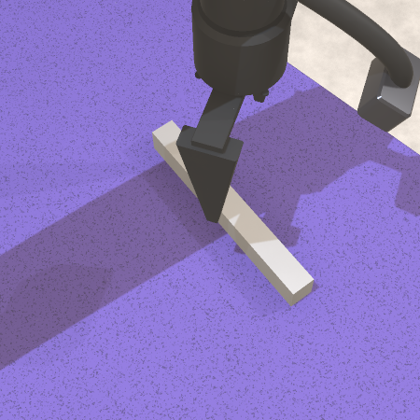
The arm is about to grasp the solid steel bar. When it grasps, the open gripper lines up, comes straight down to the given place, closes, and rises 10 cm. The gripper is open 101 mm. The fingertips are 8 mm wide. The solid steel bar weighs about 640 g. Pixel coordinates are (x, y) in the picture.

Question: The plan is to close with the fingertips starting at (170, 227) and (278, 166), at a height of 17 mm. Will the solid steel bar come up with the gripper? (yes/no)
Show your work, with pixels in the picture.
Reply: Way in: clear.
The fingers overlap it by 6 mm from their tips.
Width at the pads: 19 mm
Once gripped, the pads press on it head-on.
Weight: about 640 g
Center of mass: (229, 209), 9 mm horizontally from the middle of where it's gripped
The pads can hold that.
Answer: yes
